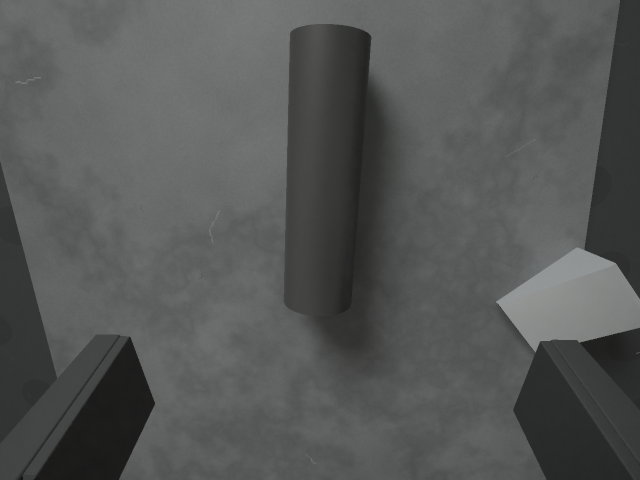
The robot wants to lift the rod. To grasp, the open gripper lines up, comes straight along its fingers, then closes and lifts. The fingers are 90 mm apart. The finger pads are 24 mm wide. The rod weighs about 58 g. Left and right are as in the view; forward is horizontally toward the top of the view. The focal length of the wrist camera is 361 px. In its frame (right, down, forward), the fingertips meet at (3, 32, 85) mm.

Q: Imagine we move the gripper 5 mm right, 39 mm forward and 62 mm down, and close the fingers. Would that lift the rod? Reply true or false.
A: true
